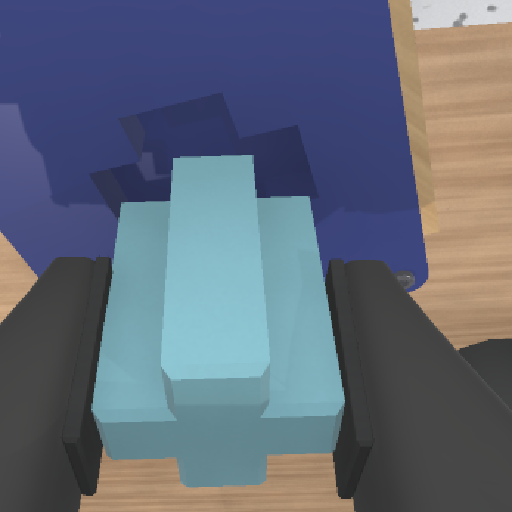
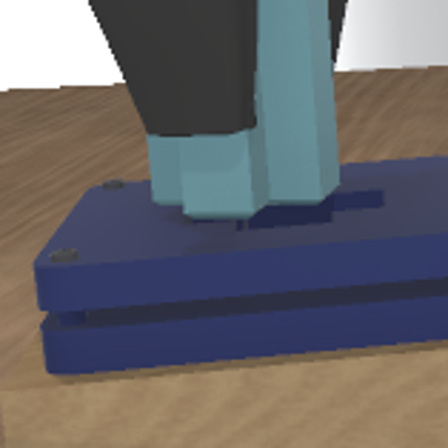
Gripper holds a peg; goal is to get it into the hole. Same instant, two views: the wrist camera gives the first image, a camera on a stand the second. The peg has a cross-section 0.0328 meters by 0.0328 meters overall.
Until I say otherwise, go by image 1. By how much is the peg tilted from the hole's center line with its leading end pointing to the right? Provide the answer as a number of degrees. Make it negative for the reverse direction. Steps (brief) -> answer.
Leading end at [216, 220]
30 mm back along its center line: [218, 368]
If it were straight, that would be at [213, 370]
The difference has a component of 4.9 px to the right
At about 6.78 px/mm, that's 4.9 / 6.78 = 0.7 mm
Its back end leans asin(0.7 / 30) = 1° that way, so its leading end points to the left
Answer: -1
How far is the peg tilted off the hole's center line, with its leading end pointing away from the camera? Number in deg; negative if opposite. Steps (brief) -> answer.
If it were straight, the peg would be seen about 48° from end-on
It's seen about 46° from end-on
Its back end leans 48 - 46 = 2° nearer to the camera, so its leading end points further from the camera
Answer: 2
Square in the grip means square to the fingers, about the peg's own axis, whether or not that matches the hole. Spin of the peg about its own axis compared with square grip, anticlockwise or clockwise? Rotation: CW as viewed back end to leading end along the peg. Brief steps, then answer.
Across its leading end, its midline runs from [133, 223] to [299, 217]
Square in the fingers, that would run from [132, 220] to [299, 219]
So it's rolled about 2° anticlockwise
Answer: Anticlockwise
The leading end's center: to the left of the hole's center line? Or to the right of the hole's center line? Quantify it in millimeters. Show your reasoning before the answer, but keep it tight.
Leading end at [216, 220], hole at [205, 185]
Gap along the axis ≈ 2.1 mm
Pushed straight in, it lands at [216, 211]
Its miss has a component of 11.6 px to the right
Scale that way ≈ 5.52 px/mm
Offset = 11.6 / 5.52 = 2.1 mm
Answer: Right, 2.1 mm
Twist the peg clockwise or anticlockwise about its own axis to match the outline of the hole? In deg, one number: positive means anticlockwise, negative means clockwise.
15
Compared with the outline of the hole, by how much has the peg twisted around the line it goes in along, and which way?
Clockwise, 15°.
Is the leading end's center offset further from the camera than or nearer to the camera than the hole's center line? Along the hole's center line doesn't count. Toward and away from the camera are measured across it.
Further
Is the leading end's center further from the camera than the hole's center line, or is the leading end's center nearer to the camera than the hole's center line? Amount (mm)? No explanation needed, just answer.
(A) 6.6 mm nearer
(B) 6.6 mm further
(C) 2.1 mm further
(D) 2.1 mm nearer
B
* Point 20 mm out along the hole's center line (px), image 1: [202, 276]
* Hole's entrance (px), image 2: [286, 206]
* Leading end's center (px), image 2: [248, 198]
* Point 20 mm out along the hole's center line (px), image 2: [276, 103]
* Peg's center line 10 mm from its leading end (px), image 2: [244, 146]
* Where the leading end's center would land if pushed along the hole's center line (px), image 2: [249, 209]
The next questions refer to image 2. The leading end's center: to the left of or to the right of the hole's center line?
Left
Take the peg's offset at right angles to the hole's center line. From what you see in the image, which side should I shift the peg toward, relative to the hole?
The right
